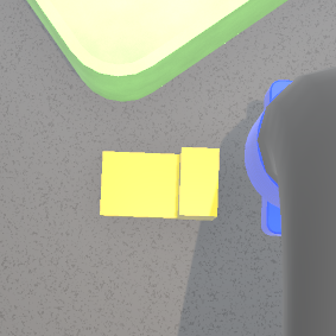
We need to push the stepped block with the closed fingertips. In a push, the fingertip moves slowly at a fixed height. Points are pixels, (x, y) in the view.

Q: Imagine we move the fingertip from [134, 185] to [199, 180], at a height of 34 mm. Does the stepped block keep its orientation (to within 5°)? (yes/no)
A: yes
